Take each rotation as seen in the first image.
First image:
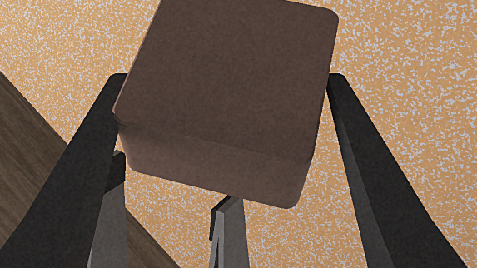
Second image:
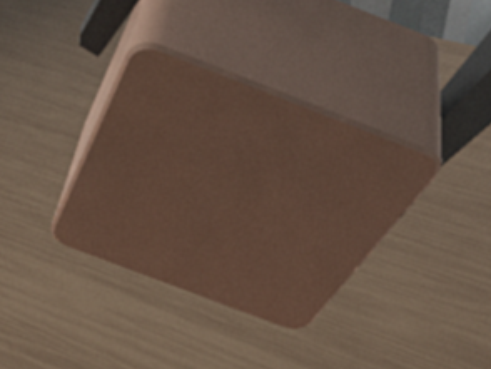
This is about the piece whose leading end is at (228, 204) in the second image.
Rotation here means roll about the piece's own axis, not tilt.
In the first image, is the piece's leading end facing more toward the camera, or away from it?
away

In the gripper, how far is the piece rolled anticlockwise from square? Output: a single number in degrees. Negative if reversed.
-14.5
